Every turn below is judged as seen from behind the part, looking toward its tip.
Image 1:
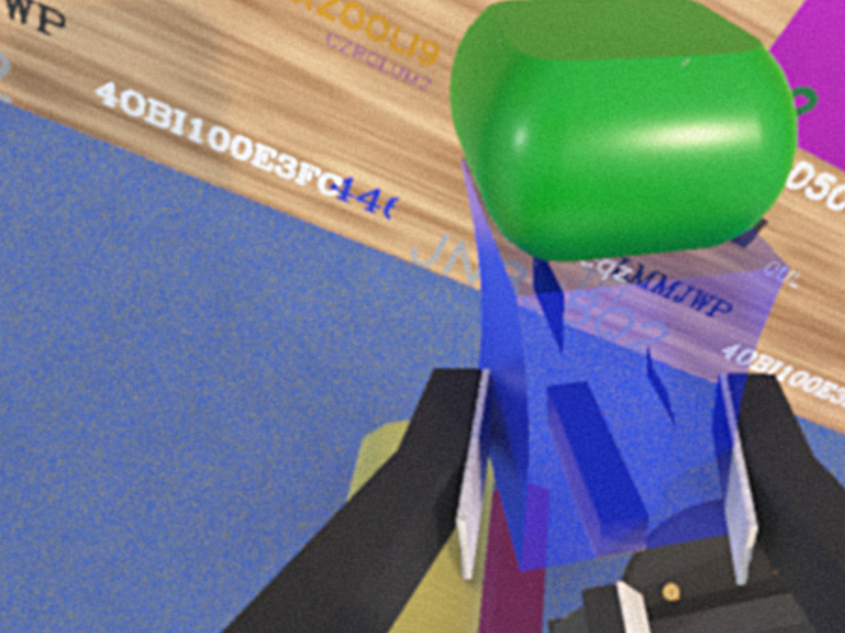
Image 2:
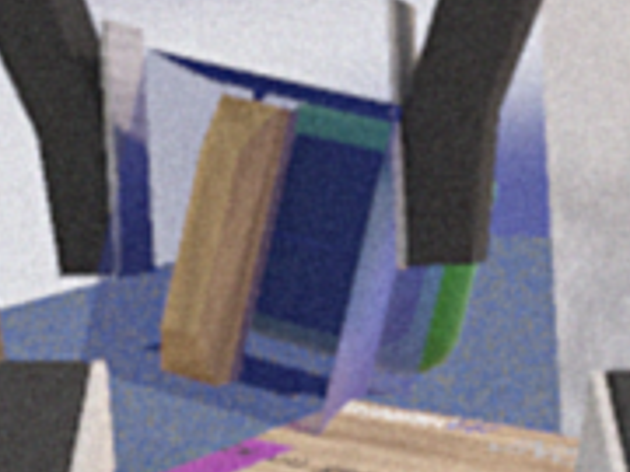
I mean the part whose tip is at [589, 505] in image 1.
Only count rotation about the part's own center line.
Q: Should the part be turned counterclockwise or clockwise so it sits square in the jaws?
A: clockwise
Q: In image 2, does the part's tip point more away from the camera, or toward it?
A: toward
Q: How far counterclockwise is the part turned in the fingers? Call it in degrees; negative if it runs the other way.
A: 16
